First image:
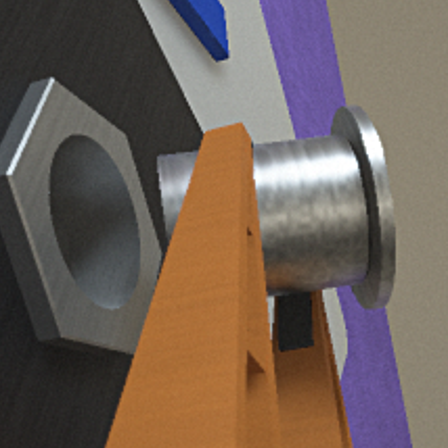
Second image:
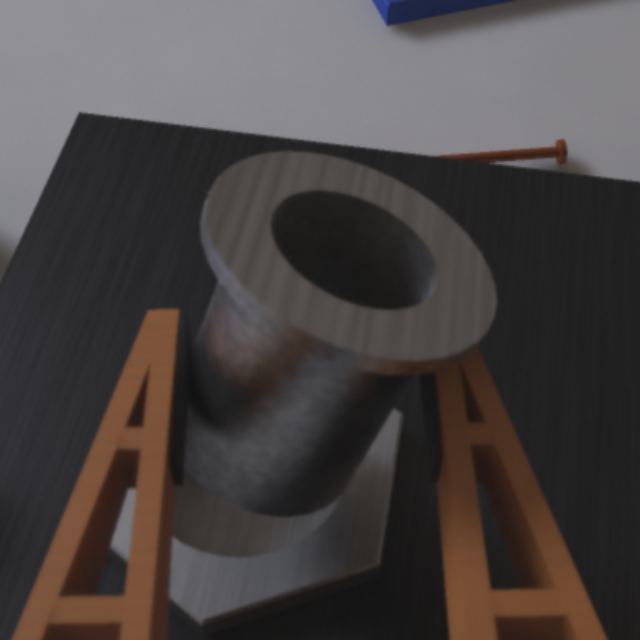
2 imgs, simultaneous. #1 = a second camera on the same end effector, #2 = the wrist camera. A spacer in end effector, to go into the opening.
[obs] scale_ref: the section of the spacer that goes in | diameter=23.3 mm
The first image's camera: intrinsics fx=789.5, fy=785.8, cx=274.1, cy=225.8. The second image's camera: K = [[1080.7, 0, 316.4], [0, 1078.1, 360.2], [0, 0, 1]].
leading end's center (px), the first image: [167, 233]
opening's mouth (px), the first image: [99, 221]
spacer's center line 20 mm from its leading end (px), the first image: [298, 215]
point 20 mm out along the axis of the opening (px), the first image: [221, 192]
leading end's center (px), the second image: [263, 437]
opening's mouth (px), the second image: [242, 461]
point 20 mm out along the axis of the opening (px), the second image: [233, 370]
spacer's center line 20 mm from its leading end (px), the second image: [320, 319]
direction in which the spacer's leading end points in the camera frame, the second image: [-0.34, 0.68, 0.65]
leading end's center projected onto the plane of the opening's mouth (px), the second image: [266, 479]
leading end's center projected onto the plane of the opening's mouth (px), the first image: [107, 246]
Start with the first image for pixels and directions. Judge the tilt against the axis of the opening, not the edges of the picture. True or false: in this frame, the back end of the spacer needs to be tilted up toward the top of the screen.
True
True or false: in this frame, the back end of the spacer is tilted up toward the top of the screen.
False
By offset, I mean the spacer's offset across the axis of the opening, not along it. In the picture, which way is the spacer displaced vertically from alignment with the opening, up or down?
Down
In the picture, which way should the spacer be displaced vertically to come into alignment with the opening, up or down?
Up
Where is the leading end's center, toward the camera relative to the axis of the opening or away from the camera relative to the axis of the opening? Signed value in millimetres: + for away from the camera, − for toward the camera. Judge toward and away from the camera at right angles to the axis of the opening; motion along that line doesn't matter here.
0.6
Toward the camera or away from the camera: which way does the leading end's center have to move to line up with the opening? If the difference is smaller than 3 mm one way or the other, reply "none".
none
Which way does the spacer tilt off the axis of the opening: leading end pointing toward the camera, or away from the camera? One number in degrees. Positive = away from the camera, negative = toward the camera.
-22
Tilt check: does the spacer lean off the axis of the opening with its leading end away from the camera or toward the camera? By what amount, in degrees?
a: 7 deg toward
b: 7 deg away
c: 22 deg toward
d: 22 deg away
c
